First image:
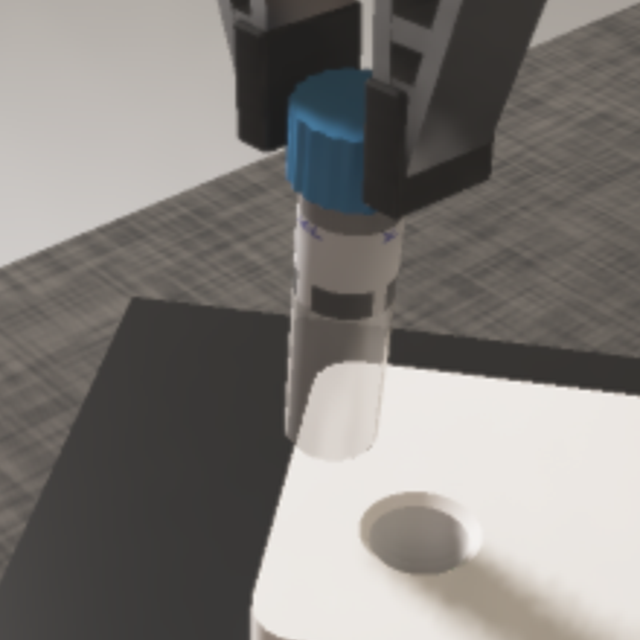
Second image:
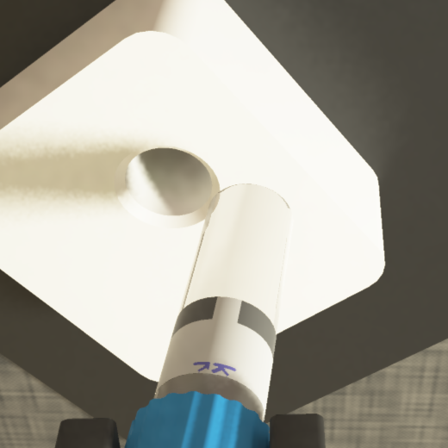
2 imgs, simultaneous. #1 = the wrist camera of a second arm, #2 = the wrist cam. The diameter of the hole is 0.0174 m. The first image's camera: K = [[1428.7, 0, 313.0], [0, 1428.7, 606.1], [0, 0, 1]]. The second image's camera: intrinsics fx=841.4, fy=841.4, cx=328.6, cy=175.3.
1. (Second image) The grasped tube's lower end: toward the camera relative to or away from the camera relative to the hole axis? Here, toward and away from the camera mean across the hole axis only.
toward
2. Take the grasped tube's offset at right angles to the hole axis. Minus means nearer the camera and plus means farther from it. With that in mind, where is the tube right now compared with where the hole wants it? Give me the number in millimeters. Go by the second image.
-8 mm
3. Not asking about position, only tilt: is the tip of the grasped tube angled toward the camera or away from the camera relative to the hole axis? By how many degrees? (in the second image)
0°
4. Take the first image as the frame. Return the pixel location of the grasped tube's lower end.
(331, 432)
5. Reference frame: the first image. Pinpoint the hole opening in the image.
(420, 531)
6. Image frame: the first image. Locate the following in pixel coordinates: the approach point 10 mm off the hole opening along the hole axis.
(425, 487)
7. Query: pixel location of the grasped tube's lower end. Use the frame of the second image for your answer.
(251, 214)
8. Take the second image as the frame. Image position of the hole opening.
(167, 188)
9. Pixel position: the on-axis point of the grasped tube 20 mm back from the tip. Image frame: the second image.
(234, 290)
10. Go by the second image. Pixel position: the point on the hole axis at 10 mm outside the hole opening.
(159, 221)
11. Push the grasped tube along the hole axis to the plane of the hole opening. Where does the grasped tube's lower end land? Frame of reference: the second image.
(256, 170)
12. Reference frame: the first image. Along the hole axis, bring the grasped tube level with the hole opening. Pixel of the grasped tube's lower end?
(328, 492)
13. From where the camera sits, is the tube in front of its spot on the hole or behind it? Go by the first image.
behind
